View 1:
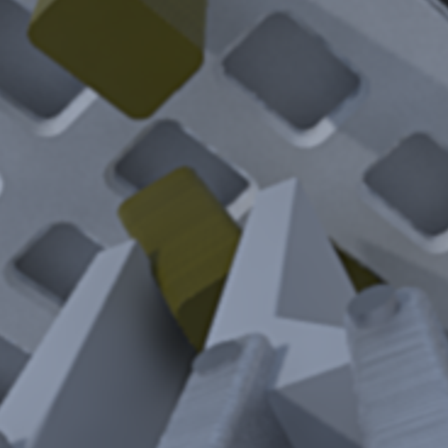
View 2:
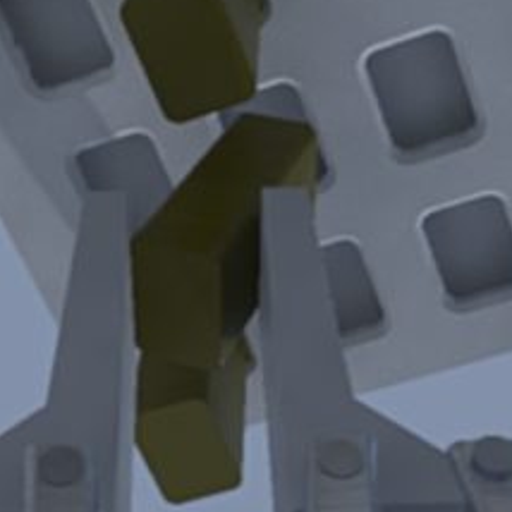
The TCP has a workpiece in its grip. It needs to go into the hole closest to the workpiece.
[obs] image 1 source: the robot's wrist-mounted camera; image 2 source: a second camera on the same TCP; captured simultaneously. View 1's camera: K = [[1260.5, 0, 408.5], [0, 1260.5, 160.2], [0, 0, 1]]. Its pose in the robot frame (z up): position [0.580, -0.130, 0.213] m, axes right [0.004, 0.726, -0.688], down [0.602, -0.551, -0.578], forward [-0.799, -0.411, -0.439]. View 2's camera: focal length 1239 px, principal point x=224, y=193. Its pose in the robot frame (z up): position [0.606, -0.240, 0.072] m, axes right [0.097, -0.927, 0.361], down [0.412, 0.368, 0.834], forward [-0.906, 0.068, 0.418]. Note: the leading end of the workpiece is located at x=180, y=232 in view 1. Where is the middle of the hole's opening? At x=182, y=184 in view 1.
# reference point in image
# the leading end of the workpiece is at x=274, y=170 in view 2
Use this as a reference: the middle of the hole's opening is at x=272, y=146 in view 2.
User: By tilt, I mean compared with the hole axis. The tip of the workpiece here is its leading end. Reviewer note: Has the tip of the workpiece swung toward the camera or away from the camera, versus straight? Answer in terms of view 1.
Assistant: The tip has swung 14° away from the camera.
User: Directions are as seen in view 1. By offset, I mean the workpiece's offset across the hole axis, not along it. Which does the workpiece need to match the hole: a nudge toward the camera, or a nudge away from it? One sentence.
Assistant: It needs a nudge toward the camera.
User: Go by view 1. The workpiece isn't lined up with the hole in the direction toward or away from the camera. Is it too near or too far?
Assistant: Too far
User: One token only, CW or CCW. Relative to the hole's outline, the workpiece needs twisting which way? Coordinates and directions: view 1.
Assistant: CCW
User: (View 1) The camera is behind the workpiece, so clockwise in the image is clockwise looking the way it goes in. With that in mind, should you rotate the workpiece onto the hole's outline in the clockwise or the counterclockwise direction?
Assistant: Rotate it in the counterclockwise direction.
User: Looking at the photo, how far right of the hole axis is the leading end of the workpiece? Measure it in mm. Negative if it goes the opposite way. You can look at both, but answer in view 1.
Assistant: 0.3
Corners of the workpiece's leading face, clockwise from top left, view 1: x=111, y=207, x=189, y=160, x=246, y=255, x=172, y=301
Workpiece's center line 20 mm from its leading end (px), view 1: x=216, y=284
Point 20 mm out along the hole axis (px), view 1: x=176, y=260
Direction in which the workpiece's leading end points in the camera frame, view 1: [-0.39, -0.30, 0.87]
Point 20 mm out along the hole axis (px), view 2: x=271, y=206
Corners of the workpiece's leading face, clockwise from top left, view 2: x=234, y=109, x=317, y=124, x=314, y=229, x=235, y=212
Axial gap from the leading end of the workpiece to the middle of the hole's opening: 10.9 mm
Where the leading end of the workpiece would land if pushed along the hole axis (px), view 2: x=275, y=139
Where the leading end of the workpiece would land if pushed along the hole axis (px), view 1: x=183, y=192
